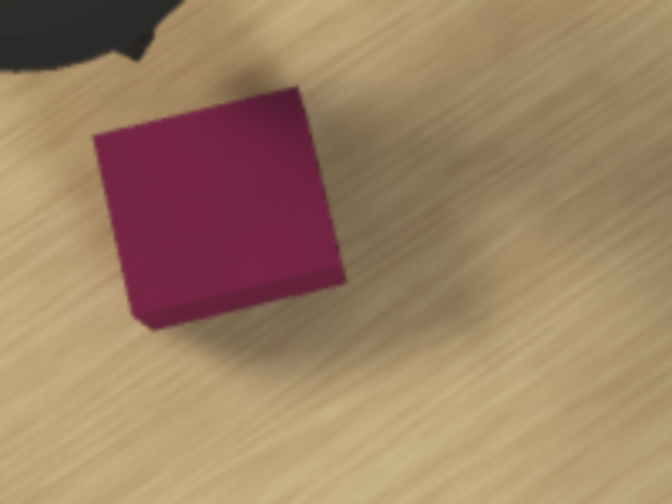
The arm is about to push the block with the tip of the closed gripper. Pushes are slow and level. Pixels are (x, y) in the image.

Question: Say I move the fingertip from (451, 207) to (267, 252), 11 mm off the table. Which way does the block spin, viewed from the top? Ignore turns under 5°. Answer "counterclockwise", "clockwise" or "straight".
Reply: clockwise
